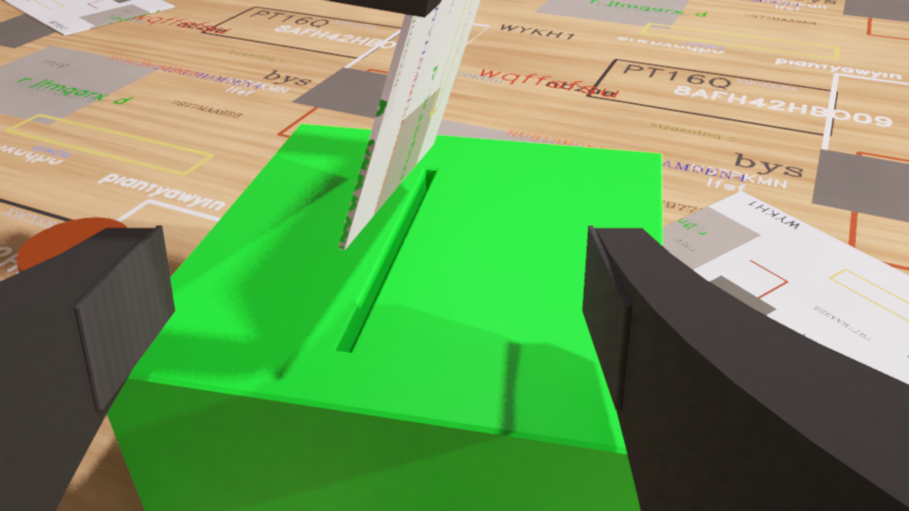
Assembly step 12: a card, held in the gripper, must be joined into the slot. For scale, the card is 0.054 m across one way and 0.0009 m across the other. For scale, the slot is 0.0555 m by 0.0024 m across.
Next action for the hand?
Tilt the card's top 20° left and 8° towards the camera, pivoting on its tip. Shift the card 0.8 mm left and 9.1 mm away from the camera. Then slide it straight in.

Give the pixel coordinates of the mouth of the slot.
[394, 244]

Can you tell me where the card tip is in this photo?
[395, 186]

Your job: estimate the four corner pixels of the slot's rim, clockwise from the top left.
[425, 167], [436, 168], [350, 350], [334, 348]

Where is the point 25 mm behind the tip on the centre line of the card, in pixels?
[445, 26]

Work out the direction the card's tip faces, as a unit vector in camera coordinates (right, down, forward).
[-0.31, 0.86, 0.41]

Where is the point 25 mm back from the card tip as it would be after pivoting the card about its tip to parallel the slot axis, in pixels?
[384, 24]

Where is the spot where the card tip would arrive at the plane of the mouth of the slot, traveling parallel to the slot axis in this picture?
[401, 274]
